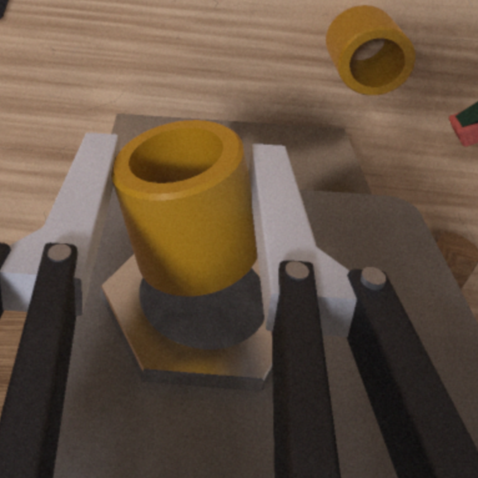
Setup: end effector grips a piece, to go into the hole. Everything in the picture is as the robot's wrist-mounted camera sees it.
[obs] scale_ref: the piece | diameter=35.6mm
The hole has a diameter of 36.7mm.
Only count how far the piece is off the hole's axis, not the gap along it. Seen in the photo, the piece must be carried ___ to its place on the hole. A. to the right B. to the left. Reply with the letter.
A
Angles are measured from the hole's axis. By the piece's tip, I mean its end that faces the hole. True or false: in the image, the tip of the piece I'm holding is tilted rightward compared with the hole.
True
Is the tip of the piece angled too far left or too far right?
Too far right
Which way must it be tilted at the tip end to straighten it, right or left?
left
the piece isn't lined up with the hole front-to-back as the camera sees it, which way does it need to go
forward, toward the camera
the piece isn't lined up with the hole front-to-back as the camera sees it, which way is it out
back, away from the camera
